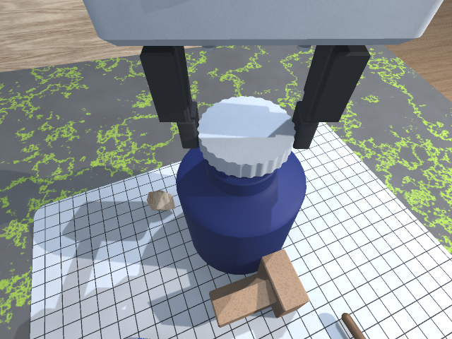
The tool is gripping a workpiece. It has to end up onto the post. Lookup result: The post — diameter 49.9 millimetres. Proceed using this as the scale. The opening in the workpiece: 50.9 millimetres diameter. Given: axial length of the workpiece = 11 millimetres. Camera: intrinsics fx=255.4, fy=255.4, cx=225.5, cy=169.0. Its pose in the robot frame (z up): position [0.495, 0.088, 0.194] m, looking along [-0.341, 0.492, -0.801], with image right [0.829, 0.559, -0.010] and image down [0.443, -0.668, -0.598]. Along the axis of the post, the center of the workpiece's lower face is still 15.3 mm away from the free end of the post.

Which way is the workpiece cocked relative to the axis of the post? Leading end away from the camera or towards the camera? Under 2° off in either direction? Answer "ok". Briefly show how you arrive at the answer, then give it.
If it were straight, the workpiece would be seen about 43° from end-on
It's seen about 43° from end-on
Its rear end leans 43 - 43 = 0°
Answer: ok
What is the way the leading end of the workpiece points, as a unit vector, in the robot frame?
[0.00, 0.00, -1.00]
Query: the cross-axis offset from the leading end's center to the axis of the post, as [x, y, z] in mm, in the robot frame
[-2.4, 1.4, 0.0]
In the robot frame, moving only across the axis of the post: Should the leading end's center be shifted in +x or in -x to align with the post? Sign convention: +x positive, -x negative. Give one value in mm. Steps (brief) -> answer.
Move right ≈ -1.4 mm, along [0.88, 0.48, 0.00]
Move away from the camera ≈ 2.3 mm, along [-0.48, 0.88, 0.00]
x: -1.4 × 0.88 + 2.3 × -0.48 = -2.3 mm
Answer: -2.3
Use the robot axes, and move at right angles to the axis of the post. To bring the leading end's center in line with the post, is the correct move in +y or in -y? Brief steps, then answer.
Move right ≈ -1.4 mm, along [0.88, 0.48, 0.00]
Move away from the camera ≈ 2.3 mm, along [-0.48, 0.88, 0.00]
y: -1.4 × 0.48 + 2.3 × 0.88 = 1.4 mm
Answer: +y
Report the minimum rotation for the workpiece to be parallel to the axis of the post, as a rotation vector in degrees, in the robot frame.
[0, 0, 0]
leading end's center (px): (245, 140)
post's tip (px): (242, 153)
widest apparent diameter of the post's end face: 72 px
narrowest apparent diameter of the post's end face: 55 px
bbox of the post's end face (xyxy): [206, 128, 278, 183]
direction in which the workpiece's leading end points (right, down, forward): [0.01, 0.60, 0.80]
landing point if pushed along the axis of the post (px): (244, 156)
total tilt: 0°
